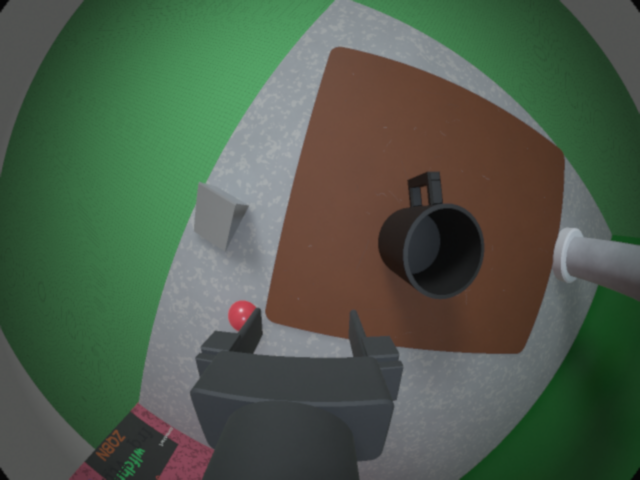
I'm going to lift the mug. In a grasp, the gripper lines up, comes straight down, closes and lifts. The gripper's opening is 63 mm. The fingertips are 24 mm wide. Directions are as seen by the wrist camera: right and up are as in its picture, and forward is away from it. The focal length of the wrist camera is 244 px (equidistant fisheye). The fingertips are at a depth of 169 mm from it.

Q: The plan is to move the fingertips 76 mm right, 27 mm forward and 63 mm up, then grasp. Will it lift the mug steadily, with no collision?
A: Yes

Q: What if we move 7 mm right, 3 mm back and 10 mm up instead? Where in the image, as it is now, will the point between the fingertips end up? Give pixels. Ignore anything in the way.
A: (314, 312)

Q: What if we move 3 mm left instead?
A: (301, 323)

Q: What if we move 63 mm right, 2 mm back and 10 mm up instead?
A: (392, 309)

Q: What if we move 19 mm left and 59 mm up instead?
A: (278, 242)

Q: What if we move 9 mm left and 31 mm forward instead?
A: (296, 311)

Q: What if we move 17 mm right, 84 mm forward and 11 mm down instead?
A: (326, 306)

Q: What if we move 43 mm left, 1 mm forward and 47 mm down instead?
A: (253, 374)

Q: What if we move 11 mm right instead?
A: (321, 324)
